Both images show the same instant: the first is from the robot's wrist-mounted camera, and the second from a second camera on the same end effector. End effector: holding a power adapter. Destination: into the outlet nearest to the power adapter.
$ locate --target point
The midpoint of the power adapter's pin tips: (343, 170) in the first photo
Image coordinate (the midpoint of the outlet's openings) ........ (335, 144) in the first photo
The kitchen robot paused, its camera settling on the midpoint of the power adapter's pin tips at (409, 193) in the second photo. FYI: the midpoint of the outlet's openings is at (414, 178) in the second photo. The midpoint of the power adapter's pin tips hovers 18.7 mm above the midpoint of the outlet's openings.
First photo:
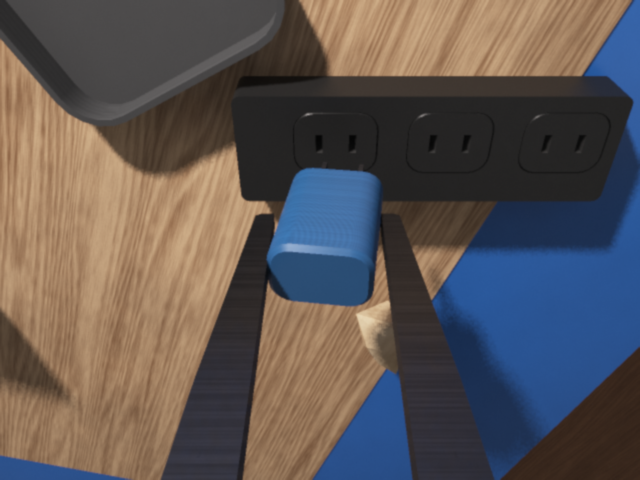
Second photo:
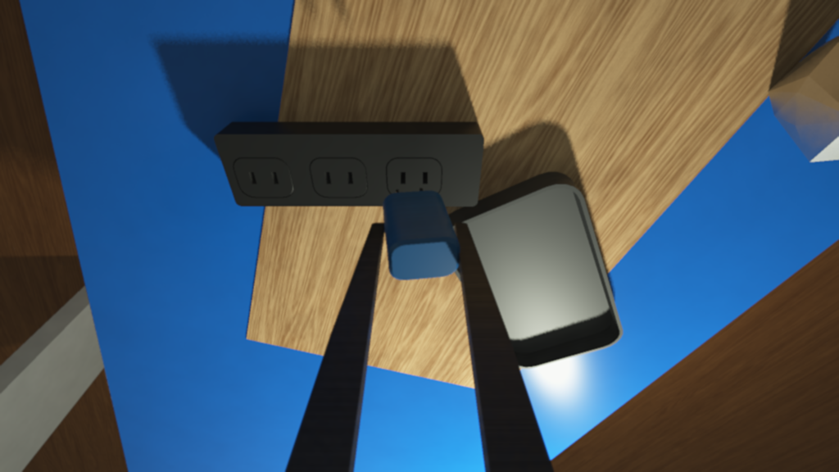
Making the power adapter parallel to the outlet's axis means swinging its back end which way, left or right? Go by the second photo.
left

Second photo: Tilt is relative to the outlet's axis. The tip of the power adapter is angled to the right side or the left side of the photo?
It is angled to the left side.

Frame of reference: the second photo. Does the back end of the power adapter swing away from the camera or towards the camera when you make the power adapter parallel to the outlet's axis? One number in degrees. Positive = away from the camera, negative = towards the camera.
1

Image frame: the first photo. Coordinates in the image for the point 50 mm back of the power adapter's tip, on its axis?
(323, 262)

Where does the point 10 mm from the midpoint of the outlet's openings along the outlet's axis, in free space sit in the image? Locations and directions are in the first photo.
(336, 157)

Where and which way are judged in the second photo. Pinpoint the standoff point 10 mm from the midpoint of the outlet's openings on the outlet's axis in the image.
(413, 186)

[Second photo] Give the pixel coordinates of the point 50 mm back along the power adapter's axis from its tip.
(422, 250)

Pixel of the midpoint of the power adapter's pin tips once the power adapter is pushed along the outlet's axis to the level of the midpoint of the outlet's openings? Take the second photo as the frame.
(409, 177)

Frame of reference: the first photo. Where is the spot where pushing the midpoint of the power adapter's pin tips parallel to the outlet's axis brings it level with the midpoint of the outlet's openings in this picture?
(342, 145)

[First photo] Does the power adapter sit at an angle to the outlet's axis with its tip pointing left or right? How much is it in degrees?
right, 8°

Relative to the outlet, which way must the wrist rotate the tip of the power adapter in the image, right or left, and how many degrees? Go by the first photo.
Left, 8 degrees
